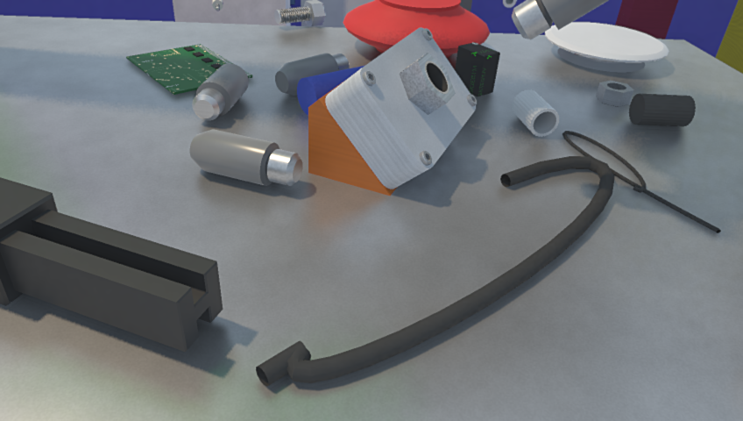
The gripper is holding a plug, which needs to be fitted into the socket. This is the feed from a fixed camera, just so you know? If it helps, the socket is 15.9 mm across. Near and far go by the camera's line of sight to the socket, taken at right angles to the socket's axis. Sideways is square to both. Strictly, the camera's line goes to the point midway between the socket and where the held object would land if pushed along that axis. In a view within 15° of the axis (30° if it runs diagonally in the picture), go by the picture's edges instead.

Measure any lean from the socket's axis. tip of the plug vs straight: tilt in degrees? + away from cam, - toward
-11°

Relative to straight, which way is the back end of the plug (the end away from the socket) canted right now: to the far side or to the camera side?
Far side

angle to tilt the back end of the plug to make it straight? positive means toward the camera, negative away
+11°

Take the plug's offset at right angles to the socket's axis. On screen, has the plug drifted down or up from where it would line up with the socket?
Down

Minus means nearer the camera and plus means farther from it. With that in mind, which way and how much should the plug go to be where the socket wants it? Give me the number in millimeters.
-5.1 mm

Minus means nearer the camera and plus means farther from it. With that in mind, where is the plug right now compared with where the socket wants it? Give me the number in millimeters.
+5.1 mm

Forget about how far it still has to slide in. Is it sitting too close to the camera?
No
